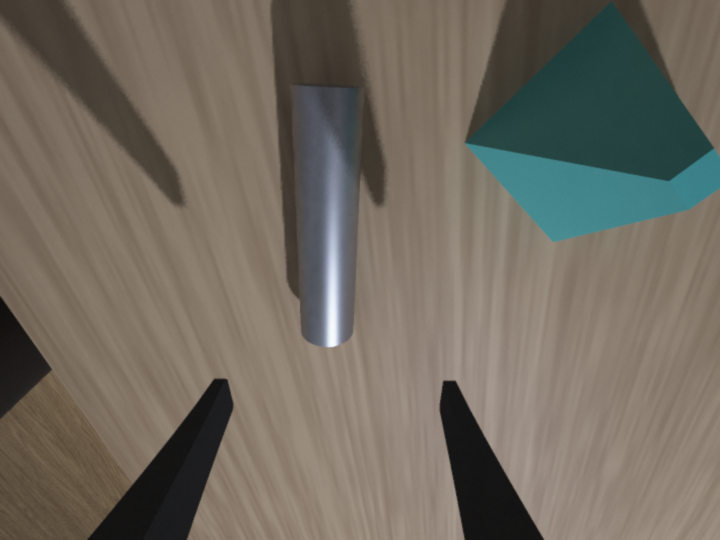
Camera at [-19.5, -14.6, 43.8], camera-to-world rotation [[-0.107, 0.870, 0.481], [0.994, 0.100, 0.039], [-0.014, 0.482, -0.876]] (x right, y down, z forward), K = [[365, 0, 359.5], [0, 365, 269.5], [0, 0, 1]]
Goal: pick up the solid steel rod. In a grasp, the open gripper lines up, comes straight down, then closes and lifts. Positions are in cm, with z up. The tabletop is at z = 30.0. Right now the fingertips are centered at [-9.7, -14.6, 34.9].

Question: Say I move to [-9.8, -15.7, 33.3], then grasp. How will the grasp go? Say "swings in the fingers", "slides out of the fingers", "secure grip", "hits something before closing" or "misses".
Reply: misses

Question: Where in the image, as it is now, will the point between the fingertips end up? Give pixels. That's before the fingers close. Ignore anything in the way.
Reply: [310, 355]
